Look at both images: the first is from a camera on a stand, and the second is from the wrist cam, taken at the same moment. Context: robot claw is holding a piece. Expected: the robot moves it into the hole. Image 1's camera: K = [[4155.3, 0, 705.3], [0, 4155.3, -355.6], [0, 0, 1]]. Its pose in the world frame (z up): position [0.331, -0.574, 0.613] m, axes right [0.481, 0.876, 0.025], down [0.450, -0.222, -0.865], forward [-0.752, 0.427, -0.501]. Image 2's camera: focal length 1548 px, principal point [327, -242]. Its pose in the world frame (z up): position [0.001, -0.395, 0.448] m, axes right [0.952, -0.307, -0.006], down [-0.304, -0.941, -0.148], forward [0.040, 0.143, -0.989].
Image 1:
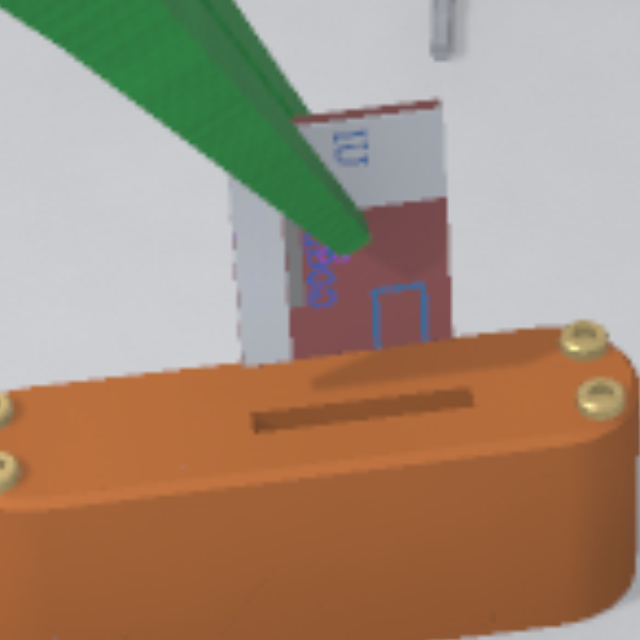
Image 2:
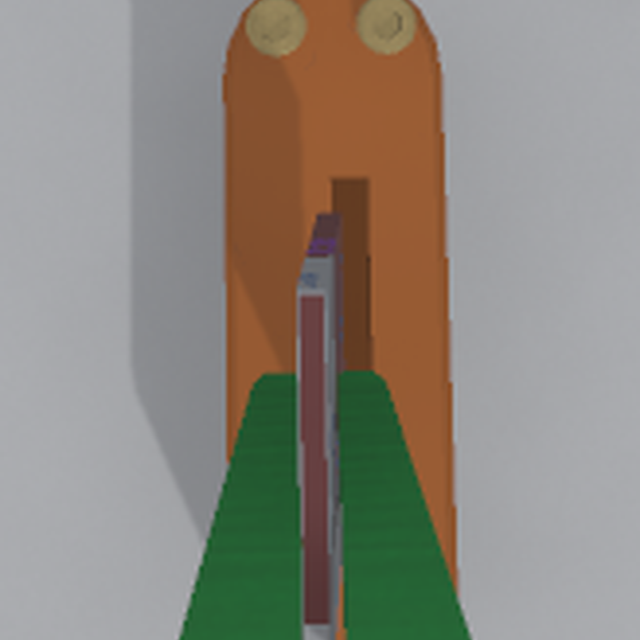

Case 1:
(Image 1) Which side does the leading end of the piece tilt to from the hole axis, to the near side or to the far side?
Near side

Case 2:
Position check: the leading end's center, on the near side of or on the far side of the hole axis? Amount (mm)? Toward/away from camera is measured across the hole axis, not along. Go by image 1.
1.7 mm to the far side

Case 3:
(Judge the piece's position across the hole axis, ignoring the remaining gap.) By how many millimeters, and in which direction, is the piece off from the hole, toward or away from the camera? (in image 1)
1.7 mm away from the camera

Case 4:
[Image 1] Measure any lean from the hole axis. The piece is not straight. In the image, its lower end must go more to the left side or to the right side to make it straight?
left

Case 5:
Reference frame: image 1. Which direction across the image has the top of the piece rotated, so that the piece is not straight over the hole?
Left
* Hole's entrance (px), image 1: [362, 410]
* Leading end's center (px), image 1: [347, 348]
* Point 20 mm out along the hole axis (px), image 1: [359, 272]
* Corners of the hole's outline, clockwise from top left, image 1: [250, 413], [470, 386], [475, 406], [253, 433]
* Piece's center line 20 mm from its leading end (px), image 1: [339, 205]
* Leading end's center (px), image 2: [332, 352]
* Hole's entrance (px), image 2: [352, 317]
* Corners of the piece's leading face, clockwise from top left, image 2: [317, 213], [341, 212], [347, 495], [323, 496]
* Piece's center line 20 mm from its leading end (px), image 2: [322, 421]
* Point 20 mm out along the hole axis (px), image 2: [354, 370]
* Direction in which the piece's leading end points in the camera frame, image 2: [0.04, 0.12, 0.99]
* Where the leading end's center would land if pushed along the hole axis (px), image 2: [332, 333]
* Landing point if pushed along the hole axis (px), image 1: [348, 400]

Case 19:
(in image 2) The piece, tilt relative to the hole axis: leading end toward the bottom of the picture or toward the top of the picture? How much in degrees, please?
1 deg up
